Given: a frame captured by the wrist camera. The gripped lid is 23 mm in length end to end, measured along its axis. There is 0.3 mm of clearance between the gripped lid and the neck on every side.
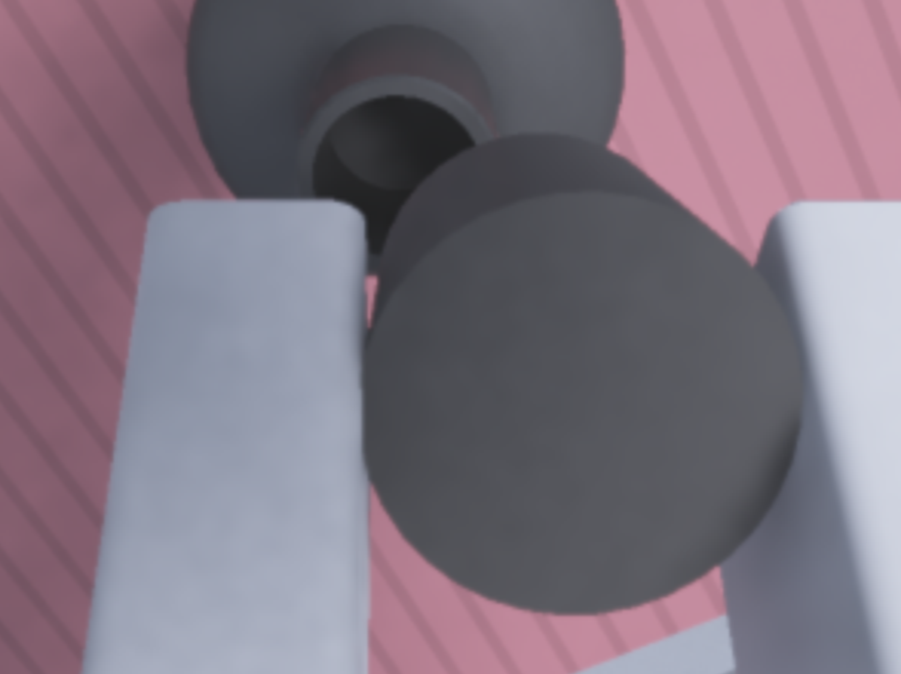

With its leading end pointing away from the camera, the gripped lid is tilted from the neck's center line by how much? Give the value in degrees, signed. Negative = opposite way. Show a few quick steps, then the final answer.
If it were straight, the gripped lid would be seen about 25° from end-on
It's seen about 13° from end-on
Its back end leans 25 - 13 = 12° towards the camera, so its leading end points away from the camera
So: 12

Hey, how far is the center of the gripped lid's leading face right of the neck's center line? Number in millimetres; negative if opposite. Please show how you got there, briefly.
Leading end at [535, 291], neck at [397, 179]
Gap along the axis ≈ 18.9 mm
Pushed straight on, it lands at [517, 180]
Its miss has a component of 119.7 px right
Scale that way ≈ 14.26 px/mm
Offset = 119.7 / 14.26 = 8.4 mm
So: 8.4
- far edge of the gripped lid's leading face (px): [540, 440]
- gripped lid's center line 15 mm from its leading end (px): [559, 359]
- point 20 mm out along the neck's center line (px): [389, 297]
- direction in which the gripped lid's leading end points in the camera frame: [0.02, -0.27, 0.96]
